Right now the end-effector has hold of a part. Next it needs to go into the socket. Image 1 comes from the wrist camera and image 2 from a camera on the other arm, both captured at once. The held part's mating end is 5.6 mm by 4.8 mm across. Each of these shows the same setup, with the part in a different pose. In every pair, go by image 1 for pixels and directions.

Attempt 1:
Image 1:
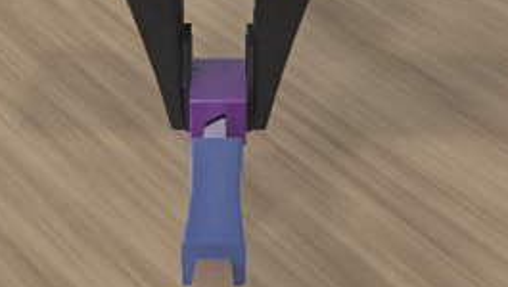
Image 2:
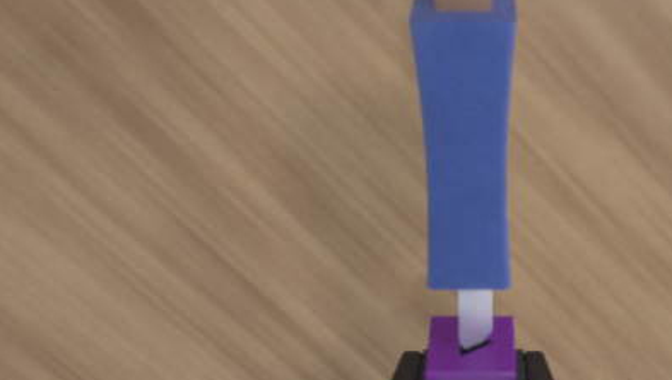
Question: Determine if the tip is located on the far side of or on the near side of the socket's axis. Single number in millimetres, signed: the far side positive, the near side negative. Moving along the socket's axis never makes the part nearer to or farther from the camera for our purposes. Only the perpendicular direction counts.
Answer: 0.0
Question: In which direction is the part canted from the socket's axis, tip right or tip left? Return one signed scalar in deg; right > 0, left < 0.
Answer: 0
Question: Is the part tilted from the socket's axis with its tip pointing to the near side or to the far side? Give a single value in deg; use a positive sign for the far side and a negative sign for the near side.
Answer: 0
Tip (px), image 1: (218, 124)

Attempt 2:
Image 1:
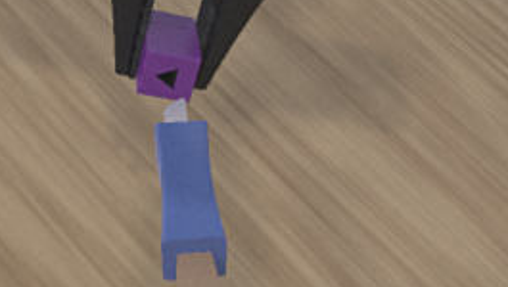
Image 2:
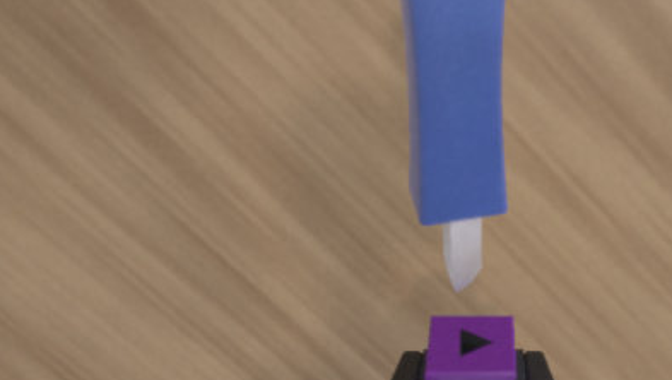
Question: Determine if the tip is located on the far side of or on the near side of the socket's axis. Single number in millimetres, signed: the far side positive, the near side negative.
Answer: 0.4
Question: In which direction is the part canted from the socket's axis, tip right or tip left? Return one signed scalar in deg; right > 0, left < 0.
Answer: 0
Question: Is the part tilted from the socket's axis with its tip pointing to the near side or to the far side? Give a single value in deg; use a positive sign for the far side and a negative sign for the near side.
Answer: 0
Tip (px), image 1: (177, 104)

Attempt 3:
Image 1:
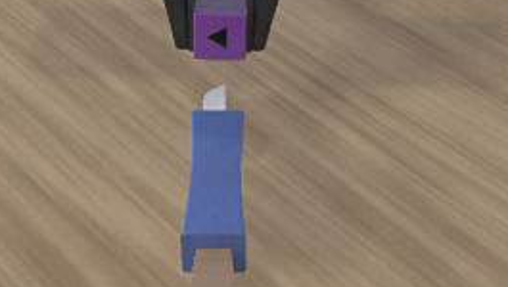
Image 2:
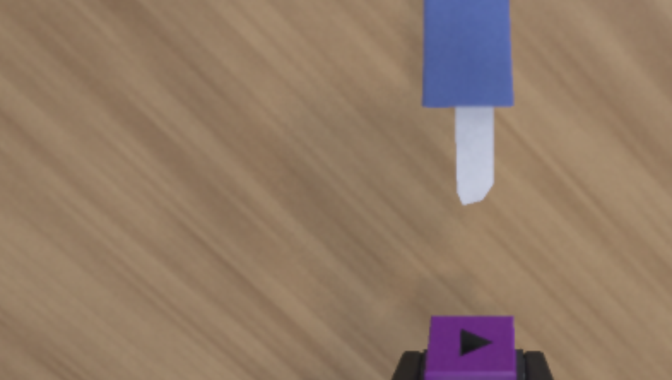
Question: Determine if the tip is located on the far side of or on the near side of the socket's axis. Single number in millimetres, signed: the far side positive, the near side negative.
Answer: 3.8
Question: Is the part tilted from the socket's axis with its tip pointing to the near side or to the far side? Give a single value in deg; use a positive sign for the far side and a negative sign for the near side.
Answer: -10
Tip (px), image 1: (218, 90)
